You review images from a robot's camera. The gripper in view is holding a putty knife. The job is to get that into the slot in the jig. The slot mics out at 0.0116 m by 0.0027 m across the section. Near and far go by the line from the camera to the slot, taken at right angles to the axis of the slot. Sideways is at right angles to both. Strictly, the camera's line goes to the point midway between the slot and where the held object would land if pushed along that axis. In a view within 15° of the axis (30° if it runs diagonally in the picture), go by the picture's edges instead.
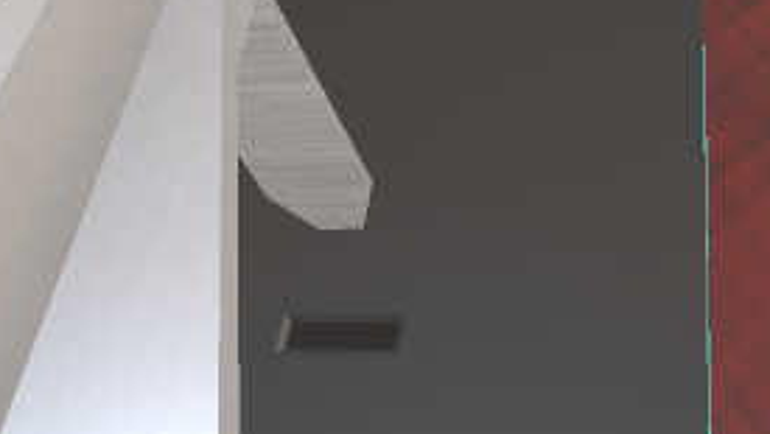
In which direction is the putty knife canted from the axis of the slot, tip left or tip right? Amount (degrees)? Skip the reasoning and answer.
Right, 3 degrees
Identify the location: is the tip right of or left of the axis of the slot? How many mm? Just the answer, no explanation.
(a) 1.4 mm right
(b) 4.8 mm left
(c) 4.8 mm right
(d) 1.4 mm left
c
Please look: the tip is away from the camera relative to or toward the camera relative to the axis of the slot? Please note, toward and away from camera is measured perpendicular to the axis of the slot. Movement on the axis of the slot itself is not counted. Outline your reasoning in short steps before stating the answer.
Tip at (342, 225), slot at (340, 333)
Gap along the axis ≈ 10.7 mm
Pushed straight in, it lands at (361, 267)
Its miss has a component of 43.5 px away from the camera
Scale that way ≈ 8.58 px/mm
Offset = 43.5 / 8.58 = 5.1 mm
Answer: Away
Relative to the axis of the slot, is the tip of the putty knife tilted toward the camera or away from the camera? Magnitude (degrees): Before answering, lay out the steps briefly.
If it were straight, the putty knife would be seen about 28° from end-on
It's seen about 31° from end-on
Its back end leans 31 - 28 = 3° away from the camera, so its tip points toward the camera
Answer: Toward, 3 degrees
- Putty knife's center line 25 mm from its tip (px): (265, 99)
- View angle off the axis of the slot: 24 degrees
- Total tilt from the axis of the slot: 4 degrees
